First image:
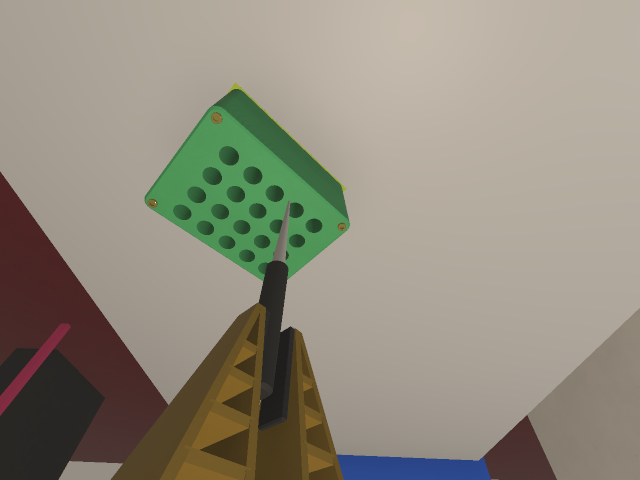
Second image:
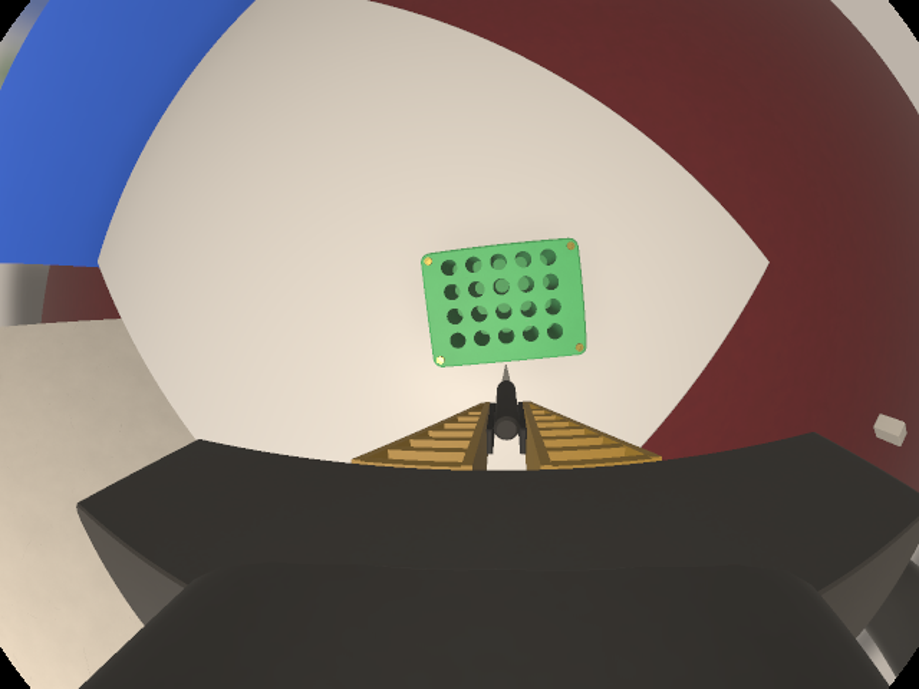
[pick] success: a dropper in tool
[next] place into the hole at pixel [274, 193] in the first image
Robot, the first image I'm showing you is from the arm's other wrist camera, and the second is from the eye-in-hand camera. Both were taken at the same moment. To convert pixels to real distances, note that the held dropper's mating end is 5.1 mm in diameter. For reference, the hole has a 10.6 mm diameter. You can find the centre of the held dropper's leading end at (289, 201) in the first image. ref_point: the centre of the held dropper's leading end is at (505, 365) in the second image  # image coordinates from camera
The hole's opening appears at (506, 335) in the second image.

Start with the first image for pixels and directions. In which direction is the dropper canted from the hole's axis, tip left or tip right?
right
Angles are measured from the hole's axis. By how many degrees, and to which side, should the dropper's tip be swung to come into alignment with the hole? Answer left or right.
1.7 degrees, left
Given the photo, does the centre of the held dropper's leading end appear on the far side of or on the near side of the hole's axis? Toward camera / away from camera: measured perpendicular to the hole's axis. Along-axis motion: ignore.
near side
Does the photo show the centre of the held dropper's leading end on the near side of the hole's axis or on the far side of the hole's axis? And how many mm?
10.2 mm to the near side
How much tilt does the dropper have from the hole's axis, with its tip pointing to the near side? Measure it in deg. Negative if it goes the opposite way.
1.6
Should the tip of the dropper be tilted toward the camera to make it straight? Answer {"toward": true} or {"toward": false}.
{"toward": false}
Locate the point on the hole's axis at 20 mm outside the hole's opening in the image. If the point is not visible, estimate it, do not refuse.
(271, 210)
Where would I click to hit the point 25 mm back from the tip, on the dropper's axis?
(284, 229)
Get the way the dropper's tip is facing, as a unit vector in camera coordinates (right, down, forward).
[0.00, -0.60, 0.80]
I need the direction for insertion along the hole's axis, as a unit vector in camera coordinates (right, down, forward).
[-0.03, -0.58, 0.81]
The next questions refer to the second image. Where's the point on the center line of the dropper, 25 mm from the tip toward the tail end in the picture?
(506, 375)
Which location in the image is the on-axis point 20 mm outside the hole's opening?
(506, 341)
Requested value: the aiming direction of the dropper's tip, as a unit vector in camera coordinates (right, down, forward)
[0.13, -0.14, 0.98]
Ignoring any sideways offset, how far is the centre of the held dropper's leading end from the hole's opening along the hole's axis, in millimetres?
26.1 mm
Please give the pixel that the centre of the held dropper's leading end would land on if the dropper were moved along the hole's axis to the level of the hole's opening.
(505, 355)
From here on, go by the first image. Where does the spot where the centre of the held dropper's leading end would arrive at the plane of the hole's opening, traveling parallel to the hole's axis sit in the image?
(291, 180)
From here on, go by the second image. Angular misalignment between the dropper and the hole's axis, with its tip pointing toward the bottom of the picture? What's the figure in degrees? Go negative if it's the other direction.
2.3
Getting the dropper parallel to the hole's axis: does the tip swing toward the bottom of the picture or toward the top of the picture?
up
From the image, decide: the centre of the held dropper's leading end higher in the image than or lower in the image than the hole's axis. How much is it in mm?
13.1 mm lower
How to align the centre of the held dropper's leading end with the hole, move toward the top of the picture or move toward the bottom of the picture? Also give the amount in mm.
13.1 mm up
